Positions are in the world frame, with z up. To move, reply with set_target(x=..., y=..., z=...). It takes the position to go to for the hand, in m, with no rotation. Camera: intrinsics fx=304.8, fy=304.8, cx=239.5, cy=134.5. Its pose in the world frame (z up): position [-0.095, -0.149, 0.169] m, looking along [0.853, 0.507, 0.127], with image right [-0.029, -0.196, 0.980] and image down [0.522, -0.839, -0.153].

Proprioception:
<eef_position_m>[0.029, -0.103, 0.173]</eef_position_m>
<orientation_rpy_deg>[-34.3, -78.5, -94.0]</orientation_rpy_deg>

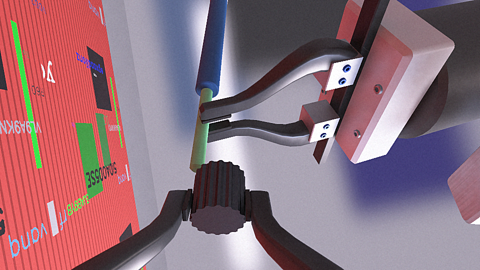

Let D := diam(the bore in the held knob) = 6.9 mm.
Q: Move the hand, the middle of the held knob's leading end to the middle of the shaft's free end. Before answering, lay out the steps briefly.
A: Now at [0.029, -0.103, 0.173]
Move by [0.000, 0.005, -0.010]
x: 0.029 + 0.000 = 0.029
y: -0.103 + 0.005 = -0.098
z: 0.173 - 0.010 = 0.163
=> set_target(x=0.029, y=-0.098, z=0.163)
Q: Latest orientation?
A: [-34.3, -78.5, -94.0]
